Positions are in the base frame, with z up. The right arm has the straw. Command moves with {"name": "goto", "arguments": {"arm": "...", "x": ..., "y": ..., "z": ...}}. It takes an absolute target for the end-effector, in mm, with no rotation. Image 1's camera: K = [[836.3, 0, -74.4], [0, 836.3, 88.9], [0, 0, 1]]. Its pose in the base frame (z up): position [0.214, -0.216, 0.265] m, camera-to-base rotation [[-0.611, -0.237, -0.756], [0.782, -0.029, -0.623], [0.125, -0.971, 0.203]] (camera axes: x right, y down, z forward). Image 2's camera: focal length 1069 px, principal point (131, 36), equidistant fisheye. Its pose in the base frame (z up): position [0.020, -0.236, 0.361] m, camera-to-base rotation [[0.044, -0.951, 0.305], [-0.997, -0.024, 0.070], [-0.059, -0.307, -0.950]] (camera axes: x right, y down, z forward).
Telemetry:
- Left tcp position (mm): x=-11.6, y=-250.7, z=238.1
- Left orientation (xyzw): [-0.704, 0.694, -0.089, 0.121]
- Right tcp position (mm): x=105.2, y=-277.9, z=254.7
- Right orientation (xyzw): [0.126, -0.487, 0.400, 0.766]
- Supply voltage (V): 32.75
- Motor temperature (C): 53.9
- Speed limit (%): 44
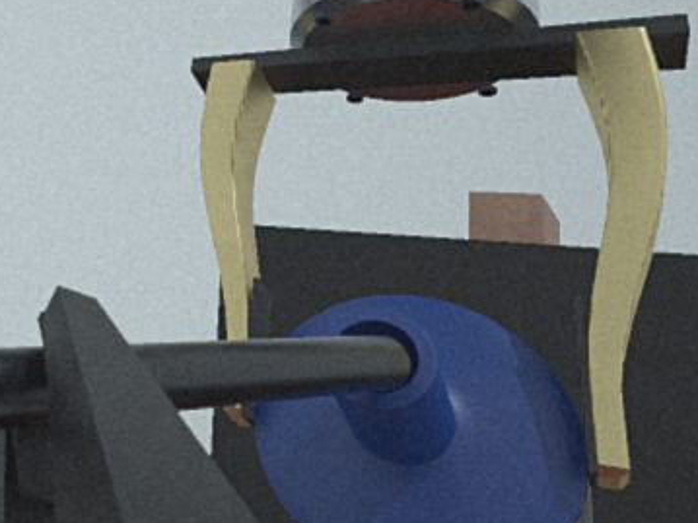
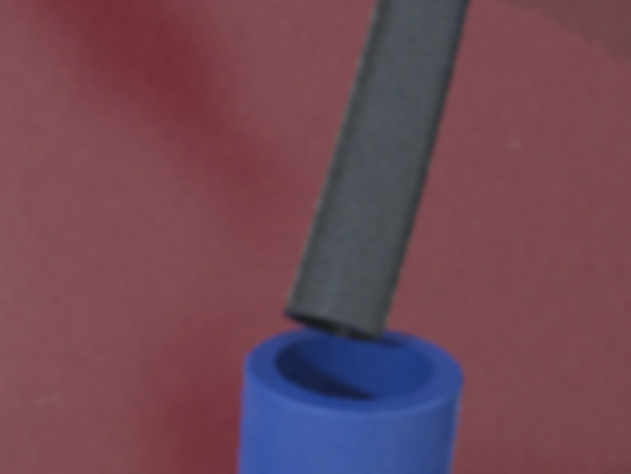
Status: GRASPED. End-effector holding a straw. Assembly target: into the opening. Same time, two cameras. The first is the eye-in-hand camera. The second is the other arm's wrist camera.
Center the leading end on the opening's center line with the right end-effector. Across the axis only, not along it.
{"name": "goto", "arguments": {"arm": "right", "x": 104.2, "y": -280.0, "z": 256.8}}
